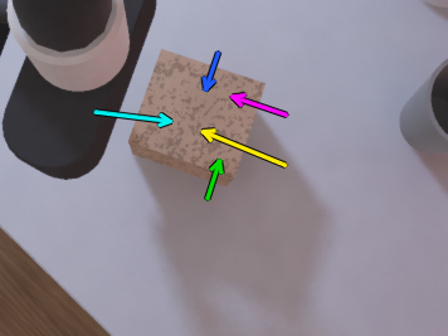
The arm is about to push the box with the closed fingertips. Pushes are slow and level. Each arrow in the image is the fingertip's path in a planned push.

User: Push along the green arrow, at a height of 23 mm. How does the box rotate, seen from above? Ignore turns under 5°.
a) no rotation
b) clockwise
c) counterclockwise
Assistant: c
